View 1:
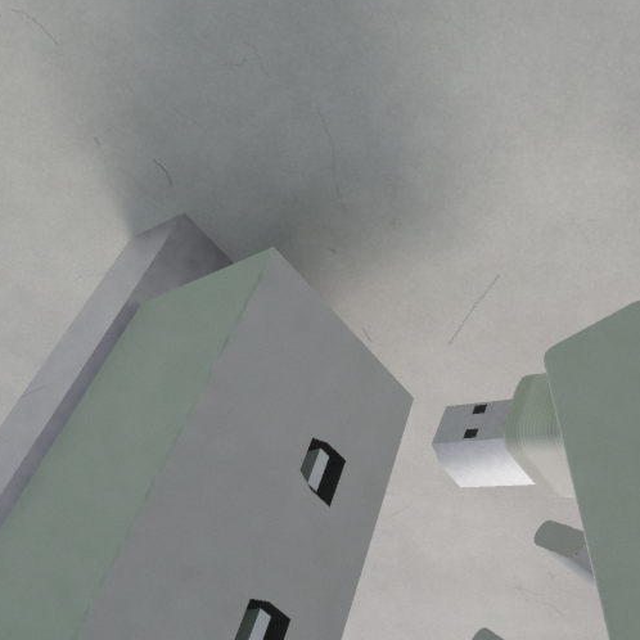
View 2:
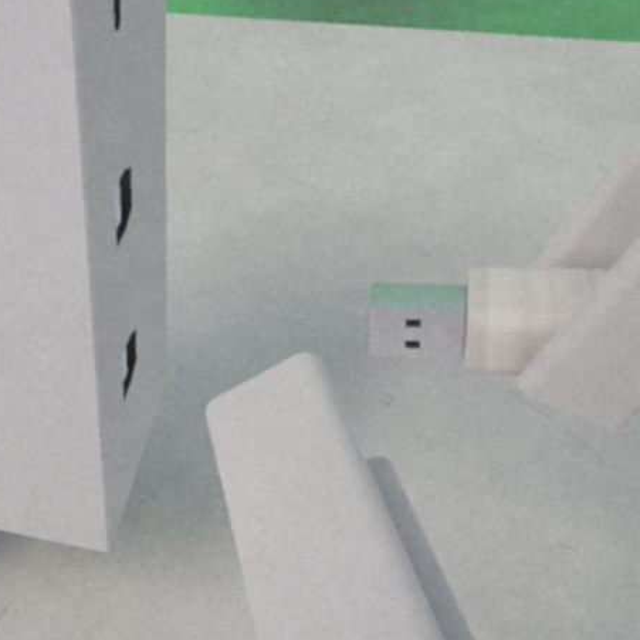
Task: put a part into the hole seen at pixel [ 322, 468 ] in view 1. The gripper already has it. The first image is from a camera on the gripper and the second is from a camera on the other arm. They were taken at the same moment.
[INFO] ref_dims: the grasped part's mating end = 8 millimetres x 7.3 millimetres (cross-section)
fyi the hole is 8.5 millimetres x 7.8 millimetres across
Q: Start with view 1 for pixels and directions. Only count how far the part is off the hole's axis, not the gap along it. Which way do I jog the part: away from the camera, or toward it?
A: away

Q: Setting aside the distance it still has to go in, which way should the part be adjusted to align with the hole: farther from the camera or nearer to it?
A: Farther

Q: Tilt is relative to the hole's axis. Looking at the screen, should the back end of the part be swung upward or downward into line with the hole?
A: upward

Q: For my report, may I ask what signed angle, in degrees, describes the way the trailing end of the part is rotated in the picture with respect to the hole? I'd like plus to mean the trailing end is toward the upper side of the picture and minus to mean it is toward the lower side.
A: -7°

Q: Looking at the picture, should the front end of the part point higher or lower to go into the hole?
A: lower

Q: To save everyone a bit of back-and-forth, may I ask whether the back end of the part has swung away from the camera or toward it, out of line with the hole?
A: Toward
